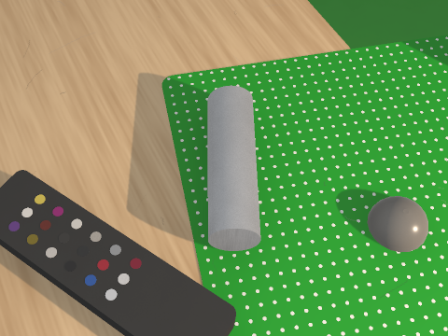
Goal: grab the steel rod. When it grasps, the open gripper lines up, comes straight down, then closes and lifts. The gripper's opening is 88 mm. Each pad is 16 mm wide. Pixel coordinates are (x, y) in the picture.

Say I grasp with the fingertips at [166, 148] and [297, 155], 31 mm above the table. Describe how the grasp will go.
It slips out of the fingers as they lift.
